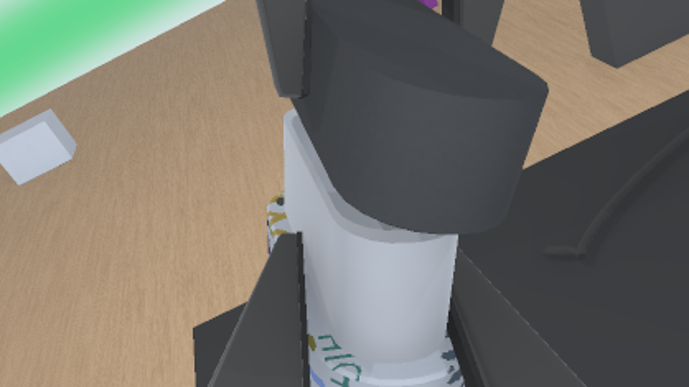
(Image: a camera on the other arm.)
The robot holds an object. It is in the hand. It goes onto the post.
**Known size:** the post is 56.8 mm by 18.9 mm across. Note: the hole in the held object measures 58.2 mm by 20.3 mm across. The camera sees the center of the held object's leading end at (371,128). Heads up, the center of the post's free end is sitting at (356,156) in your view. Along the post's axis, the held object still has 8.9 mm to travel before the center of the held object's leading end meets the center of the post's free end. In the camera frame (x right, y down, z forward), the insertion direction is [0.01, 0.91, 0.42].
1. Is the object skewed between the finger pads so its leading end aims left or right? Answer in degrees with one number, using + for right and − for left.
0
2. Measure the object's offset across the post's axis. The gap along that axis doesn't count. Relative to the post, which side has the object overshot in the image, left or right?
Right
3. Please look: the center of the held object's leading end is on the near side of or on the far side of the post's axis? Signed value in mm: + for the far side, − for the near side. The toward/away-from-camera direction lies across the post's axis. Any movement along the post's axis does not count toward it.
-8.4
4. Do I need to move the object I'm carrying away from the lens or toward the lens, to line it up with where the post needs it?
I need to move it away from the lens.
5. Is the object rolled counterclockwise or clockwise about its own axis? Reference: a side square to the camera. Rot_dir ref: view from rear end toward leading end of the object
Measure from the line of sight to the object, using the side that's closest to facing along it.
Counterclockwise
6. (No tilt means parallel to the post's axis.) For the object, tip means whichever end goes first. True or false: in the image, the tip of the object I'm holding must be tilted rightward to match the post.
True
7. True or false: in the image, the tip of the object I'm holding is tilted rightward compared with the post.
False
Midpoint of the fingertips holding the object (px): (377,102)
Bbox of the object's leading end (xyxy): [279, 65, 504, 235]
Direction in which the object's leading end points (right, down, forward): [-0.13, 0.89, 0.44]
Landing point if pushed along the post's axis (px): (368,178)
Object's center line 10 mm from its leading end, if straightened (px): (374,66)
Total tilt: 8°
